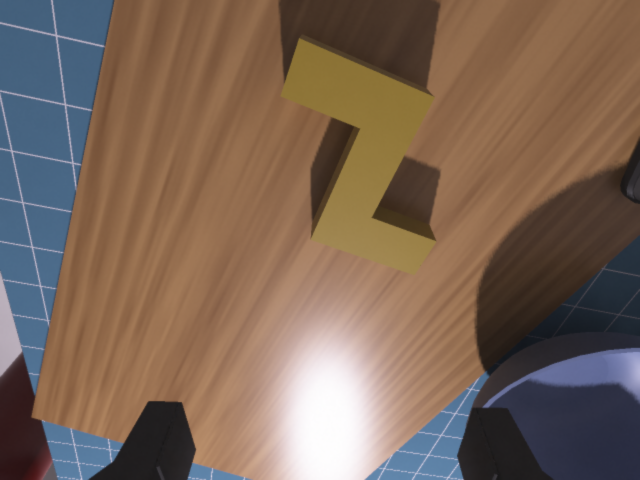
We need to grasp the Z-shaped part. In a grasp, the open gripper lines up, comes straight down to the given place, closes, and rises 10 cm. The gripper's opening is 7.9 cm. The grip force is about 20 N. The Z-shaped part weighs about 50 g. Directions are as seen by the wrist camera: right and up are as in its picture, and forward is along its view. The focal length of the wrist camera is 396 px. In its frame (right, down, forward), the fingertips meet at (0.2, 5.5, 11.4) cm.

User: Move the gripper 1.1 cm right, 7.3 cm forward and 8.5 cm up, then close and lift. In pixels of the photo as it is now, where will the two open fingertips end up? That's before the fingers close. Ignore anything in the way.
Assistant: (263, 175) and (431, 176)

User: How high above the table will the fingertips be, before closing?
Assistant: 0.6 cm

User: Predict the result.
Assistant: It's held firmly, and lifts cleanly.
